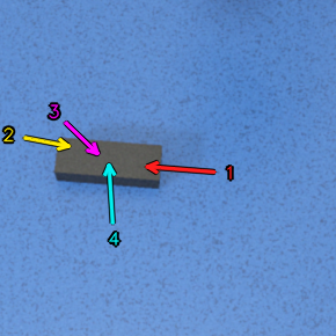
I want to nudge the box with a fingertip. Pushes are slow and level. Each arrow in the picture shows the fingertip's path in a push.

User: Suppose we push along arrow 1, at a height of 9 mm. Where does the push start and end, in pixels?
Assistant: From (214, 171) to (147, 166)

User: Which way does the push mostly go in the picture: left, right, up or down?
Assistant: left

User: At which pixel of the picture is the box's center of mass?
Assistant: (109, 163)

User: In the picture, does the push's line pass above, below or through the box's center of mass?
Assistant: Through it

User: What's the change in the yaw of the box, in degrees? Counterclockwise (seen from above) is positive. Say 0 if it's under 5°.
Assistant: 0
